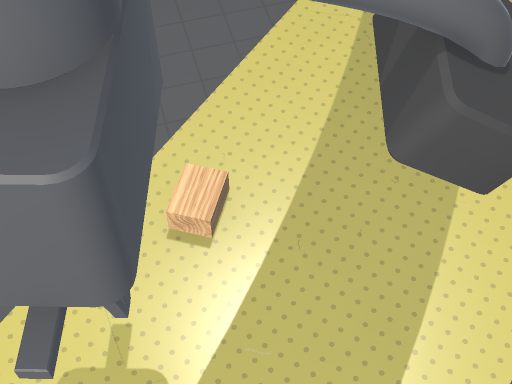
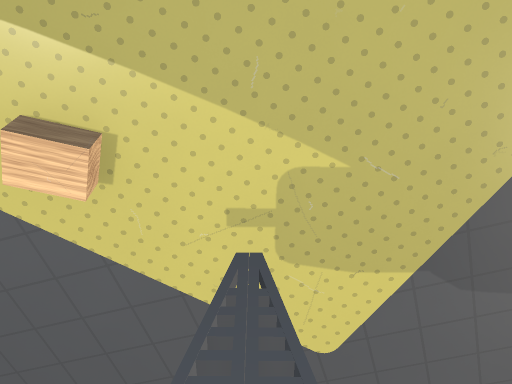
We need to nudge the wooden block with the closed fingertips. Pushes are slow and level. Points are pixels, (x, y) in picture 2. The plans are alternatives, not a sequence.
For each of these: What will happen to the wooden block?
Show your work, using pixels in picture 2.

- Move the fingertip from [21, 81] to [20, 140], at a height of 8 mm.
Center of mass: [53, 158]
Looking along the push, its line passes 12 mm right of the center of mass.
Pushing on the right turns it counterclockwise.
Answer: It slides, and turns counterclockwise by about 20° (seen from above).

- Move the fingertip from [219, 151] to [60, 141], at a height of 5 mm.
Center of mass: [53, 158]
Looking along the push, its line passes 6 mm right of the center of mass.
Pushing on the right turns it counterclockwise.
Answer: It slides, and turns counterclockwise by about 30° (seen from above).
